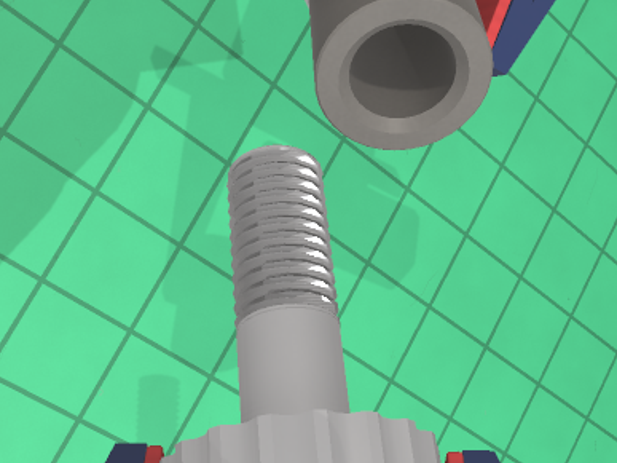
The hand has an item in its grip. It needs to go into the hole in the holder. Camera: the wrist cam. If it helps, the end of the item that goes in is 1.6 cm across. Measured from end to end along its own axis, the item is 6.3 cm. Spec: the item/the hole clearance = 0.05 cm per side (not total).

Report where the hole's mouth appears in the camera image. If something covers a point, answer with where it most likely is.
(403, 79)
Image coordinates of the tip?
(274, 172)
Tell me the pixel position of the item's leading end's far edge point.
(279, 198)
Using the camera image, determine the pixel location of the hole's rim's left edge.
(349, 85)
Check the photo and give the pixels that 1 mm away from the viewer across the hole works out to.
5.5
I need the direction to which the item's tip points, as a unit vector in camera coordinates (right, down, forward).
[-0.09, -0.87, 0.48]
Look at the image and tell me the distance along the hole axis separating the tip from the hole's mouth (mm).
3 mm
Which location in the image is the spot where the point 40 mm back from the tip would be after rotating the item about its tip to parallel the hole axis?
(276, 360)
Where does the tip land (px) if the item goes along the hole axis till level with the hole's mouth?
(274, 160)
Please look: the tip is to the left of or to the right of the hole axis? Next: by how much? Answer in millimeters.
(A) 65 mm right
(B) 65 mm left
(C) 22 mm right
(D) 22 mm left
D
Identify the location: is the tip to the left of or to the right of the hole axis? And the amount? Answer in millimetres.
Left, 22 mm
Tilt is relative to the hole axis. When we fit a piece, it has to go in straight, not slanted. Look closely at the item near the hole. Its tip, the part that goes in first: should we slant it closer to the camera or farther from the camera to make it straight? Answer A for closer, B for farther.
B
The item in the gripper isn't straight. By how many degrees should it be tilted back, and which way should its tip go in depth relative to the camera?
14.5°, tip away from the camera
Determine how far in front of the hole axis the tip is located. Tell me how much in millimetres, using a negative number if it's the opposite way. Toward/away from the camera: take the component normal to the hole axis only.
-13
